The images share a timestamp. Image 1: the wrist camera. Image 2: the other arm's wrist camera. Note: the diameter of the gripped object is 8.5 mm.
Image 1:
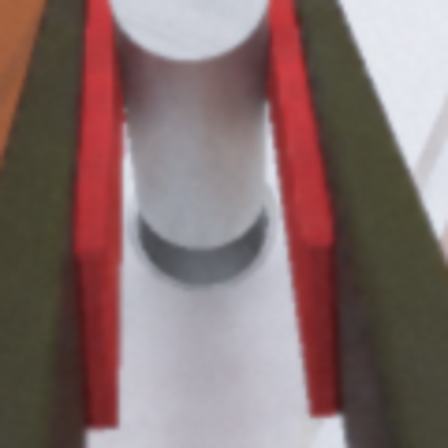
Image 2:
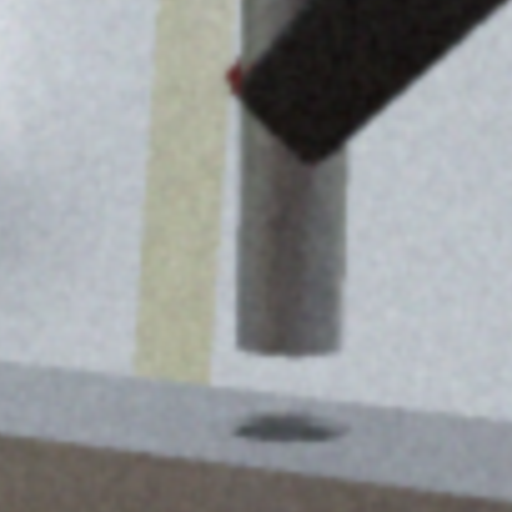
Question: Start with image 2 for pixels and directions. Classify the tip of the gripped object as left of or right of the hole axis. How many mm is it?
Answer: 0.0 mm
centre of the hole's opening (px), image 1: [202, 218]
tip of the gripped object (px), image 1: [200, 185]
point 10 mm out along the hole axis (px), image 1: [200, 166]
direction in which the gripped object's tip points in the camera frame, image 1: [0.03, 0.48, 0.88]
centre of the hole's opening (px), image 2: [286, 427]
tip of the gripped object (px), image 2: [288, 346]
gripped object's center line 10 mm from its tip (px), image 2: [291, 220]
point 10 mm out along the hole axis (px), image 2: [289, 302]
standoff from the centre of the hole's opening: 6.5 mm
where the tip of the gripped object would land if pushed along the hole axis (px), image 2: [287, 427]
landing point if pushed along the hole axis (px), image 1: [201, 218]
